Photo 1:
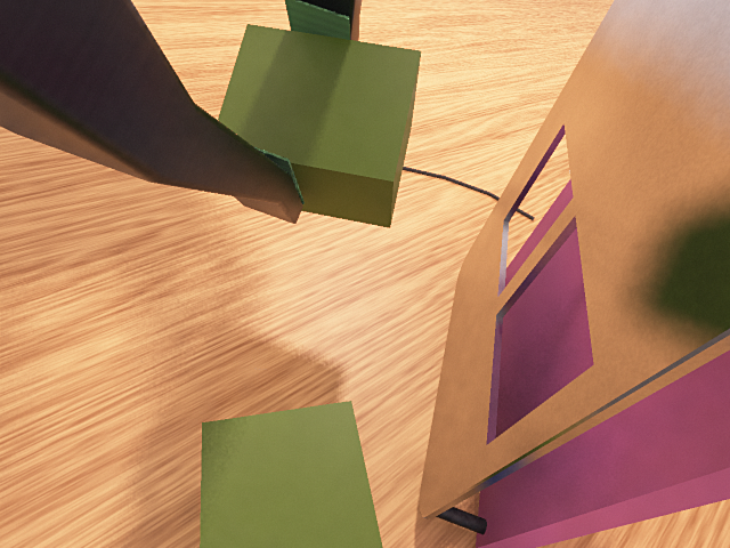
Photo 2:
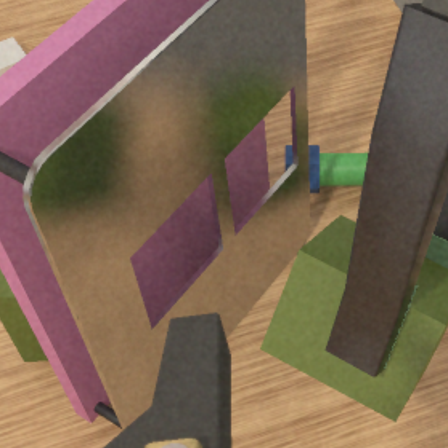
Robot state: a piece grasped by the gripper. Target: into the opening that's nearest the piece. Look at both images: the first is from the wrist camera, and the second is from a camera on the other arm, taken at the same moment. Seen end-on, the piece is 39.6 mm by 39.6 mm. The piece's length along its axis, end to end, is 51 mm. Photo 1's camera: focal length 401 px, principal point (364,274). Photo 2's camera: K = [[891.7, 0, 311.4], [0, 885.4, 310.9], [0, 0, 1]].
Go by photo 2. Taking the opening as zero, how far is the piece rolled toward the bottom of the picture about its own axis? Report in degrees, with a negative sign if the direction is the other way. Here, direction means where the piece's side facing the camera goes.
-31.9
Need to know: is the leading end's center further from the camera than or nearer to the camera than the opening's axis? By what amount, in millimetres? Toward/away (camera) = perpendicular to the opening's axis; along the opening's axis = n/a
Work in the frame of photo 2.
Nearer, 6 mm
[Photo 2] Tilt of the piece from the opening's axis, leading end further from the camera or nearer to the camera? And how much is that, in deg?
Nearer, 8.8°
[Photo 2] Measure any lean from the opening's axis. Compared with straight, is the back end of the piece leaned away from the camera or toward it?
Away from the camera
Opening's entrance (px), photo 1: (530,211)
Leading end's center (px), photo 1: (403,150)
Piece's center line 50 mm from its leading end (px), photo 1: (253,124)
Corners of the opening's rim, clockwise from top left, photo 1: (564,123), (573,197), (497,297), (503,220)
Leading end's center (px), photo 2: (301,280)
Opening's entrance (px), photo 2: (180,253)
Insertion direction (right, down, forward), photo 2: [-0.84, -0.45, 0.31]
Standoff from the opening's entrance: 48 mm
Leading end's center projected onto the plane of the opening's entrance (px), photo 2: (190,221)
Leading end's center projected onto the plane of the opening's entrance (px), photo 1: (547,200)
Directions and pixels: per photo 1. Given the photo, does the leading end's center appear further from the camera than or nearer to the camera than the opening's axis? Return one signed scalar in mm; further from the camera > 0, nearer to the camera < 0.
-12
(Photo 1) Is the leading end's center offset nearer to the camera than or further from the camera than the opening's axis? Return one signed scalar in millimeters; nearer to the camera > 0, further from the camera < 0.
12
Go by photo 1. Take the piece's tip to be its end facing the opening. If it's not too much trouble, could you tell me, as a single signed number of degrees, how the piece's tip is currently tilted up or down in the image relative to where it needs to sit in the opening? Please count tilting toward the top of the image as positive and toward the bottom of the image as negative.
+8.8°
